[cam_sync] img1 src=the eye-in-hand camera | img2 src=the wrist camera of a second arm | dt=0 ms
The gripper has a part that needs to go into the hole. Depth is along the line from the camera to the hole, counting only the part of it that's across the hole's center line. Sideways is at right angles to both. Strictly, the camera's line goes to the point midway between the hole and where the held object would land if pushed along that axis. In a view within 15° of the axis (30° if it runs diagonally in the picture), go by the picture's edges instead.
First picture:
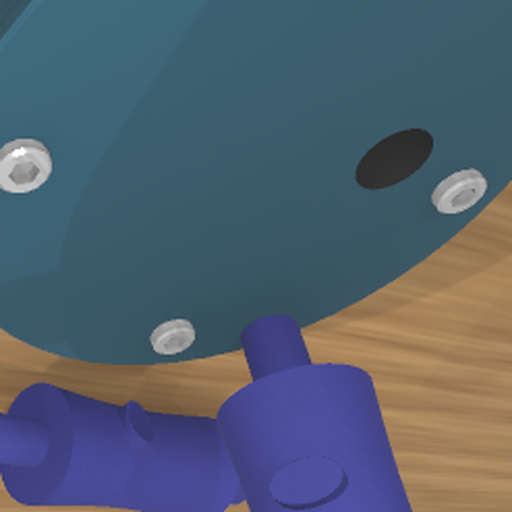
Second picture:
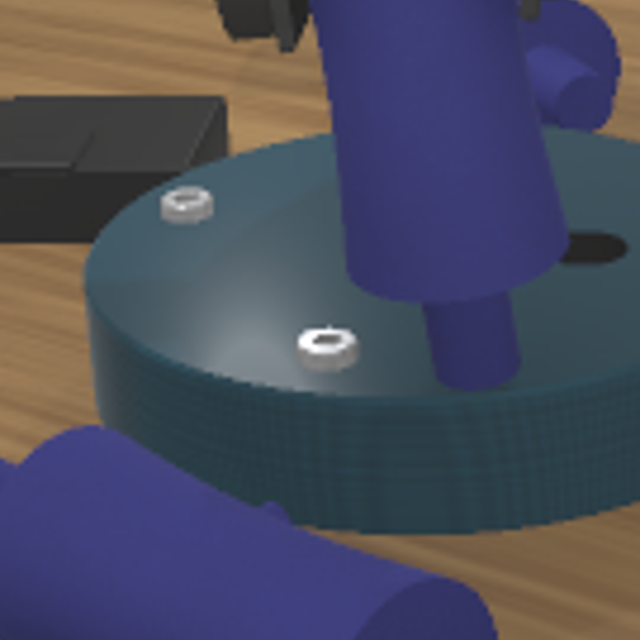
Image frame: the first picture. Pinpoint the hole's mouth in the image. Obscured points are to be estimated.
[394, 160]
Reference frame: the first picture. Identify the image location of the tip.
[268, 330]
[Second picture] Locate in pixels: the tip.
[478, 370]
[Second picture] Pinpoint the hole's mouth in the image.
[585, 248]
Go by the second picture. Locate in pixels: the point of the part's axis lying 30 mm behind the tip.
[424, 63]
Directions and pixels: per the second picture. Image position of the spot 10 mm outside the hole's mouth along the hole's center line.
[580, 155]
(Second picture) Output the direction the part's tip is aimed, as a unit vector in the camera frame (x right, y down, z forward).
[0.20, 0.95, 0.26]
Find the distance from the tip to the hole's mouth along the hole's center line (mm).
0.5 mm
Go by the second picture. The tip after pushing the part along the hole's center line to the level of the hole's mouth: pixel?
[478, 375]
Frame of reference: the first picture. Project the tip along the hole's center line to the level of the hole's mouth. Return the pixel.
[266, 327]
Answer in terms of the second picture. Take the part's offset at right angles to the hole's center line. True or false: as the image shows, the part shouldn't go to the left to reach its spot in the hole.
True
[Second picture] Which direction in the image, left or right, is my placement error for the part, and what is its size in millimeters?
Left, 10.7 mm
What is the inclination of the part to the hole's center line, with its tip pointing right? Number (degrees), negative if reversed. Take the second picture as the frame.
6
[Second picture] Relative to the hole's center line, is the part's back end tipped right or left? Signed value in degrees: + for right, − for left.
-6
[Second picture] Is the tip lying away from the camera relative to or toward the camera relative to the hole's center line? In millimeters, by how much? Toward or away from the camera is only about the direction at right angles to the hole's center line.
toward, 28.2 mm
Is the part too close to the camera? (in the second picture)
Yes.
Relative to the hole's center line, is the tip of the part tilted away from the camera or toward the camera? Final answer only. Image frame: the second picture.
away
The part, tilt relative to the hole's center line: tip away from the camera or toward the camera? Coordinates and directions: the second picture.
away
